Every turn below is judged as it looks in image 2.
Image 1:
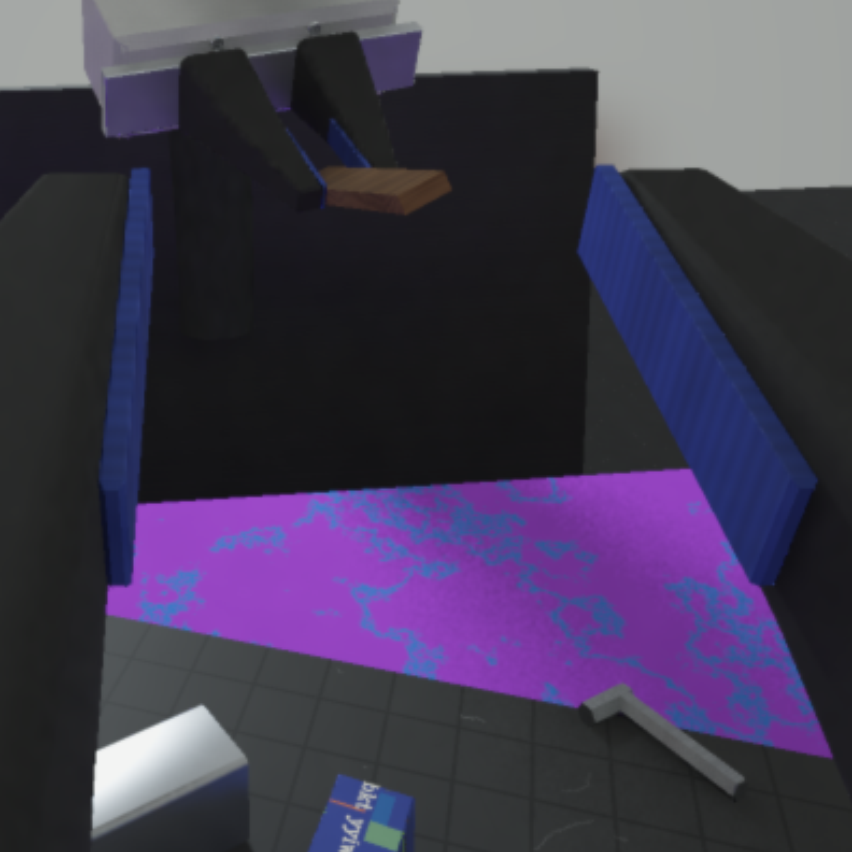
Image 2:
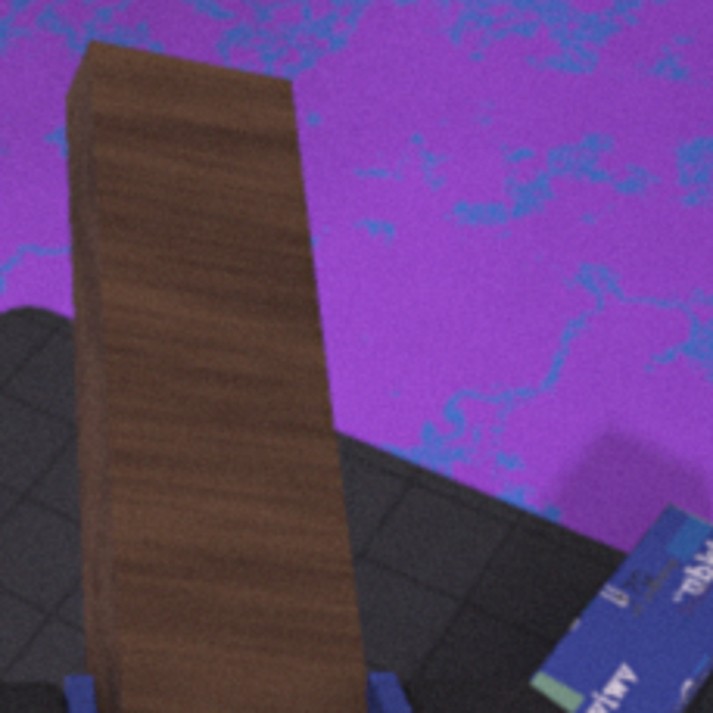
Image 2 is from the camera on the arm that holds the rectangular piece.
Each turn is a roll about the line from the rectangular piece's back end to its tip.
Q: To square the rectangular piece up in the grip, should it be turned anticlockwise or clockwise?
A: anticlockwise

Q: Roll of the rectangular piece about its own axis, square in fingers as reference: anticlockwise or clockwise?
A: clockwise
